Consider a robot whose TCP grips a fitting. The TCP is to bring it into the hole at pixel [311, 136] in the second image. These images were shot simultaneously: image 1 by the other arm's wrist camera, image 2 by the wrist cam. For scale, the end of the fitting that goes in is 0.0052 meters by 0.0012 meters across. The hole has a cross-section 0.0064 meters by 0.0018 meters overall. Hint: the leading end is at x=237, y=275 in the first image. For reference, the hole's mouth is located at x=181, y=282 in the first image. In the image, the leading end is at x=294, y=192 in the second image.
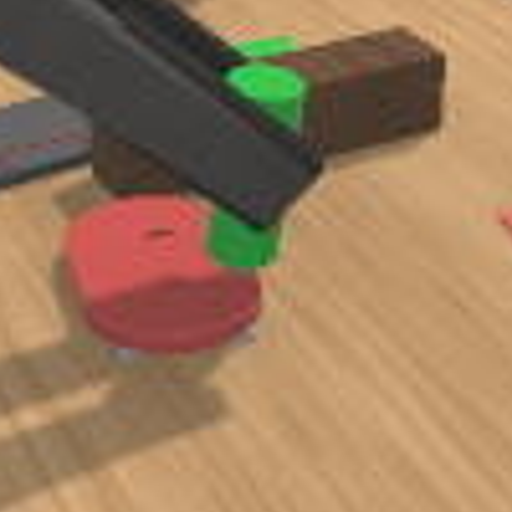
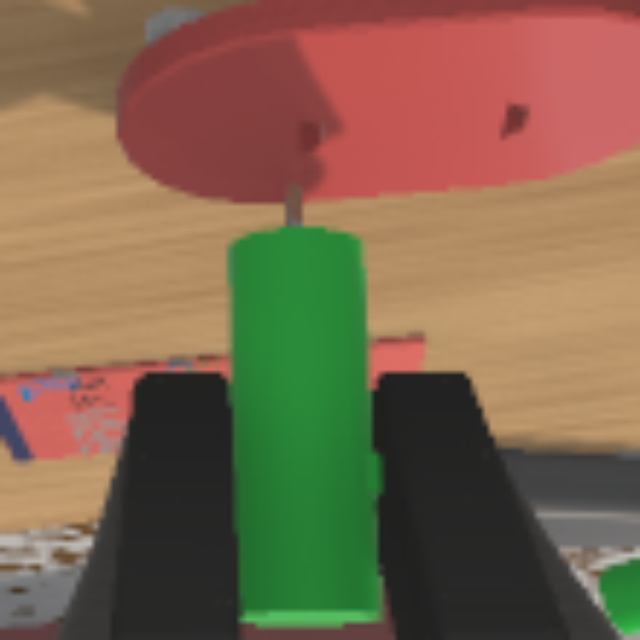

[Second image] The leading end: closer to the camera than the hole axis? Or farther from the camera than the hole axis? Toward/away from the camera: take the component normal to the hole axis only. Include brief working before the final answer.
The second image: leading end at x=294, y=192, hole at x=311, y=136
The first image: leading end at x=237, y=275, hole at x=181, y=282
Let g be the gap along the axis, d the offset away from the second image's camera, and s the offset to the right in the second image
s ≈ -1.9 mm
In the second image it looks 4.5 mm out along the axis: 0.89 g + 0.46 d = 4.5
In the first image it looks 9.0 mm across the axis (right is positive): 0.96 d - 0.28 s = 9.0
Solving: g = 0.5 mm, d = 8.8 mm
=> farther
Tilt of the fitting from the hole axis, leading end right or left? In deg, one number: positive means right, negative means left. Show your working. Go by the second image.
Leading end at x=294, y=192
30 mm back along its center line: x=305, y=557
If it were straight, that would be at x=335, y=546
The difference has a component of 31.5 px left
At about 12.98 px/mm, that's 31.5 / 12.98 = 2.4 mm
Its back end leans asin(2.4 / 30) = 5° that way, so its leading end points right
=> 5
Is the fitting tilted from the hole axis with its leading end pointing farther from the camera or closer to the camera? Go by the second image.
closer
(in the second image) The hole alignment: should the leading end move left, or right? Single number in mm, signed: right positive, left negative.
1.9
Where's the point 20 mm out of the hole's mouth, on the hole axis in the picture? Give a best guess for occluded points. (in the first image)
x=177, y=170
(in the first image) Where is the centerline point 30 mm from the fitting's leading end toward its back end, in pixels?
x=262, y=109
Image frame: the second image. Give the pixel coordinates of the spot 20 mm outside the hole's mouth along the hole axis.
x=340, y=373
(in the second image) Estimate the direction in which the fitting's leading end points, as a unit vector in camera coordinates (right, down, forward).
[-0.01, -0.92, 0.40]
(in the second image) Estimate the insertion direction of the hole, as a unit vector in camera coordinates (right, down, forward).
[-0.08, -0.86, 0.51]
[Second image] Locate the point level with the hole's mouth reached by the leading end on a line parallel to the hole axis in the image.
x=293, y=187
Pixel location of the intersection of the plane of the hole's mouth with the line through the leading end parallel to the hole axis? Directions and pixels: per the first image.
x=237, y=278
